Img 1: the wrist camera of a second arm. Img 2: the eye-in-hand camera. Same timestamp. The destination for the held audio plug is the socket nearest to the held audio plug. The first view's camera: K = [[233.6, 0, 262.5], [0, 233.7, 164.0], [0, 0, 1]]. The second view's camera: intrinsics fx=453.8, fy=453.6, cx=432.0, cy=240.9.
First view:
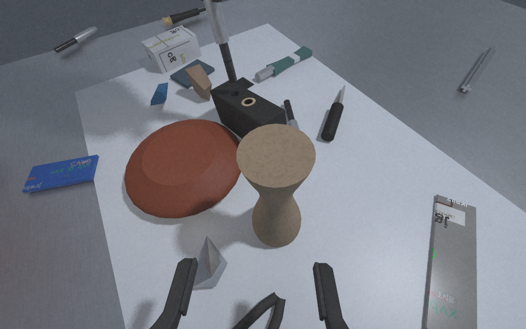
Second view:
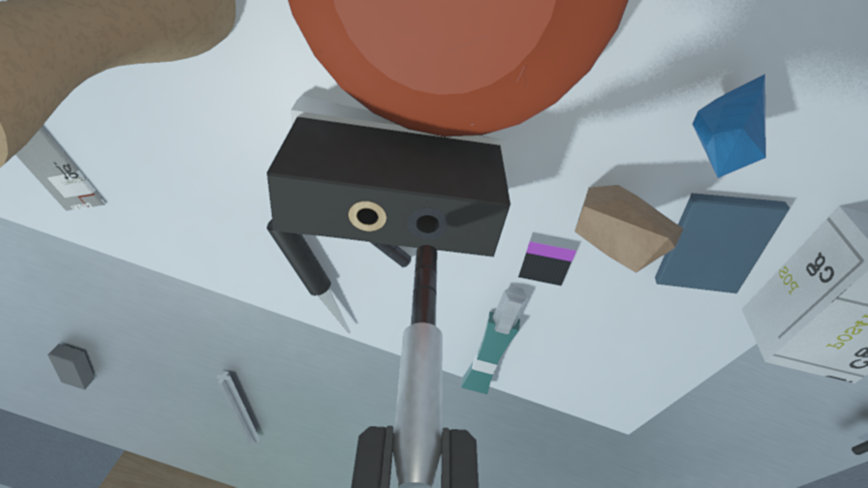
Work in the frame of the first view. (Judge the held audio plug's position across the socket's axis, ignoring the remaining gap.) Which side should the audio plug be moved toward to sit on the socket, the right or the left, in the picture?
left
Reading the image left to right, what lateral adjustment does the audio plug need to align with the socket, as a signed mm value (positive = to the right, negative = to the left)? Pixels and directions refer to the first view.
-1.4 mm
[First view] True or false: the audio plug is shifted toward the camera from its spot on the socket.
False
